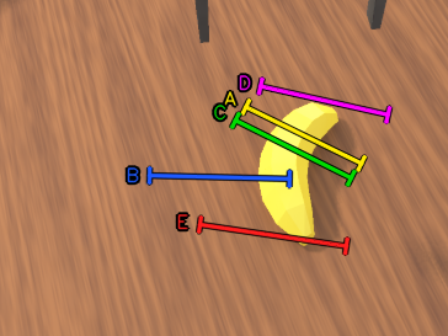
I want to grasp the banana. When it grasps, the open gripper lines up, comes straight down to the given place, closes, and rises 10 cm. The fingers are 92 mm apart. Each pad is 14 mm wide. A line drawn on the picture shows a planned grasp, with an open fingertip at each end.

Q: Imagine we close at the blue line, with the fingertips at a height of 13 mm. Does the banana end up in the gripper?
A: No
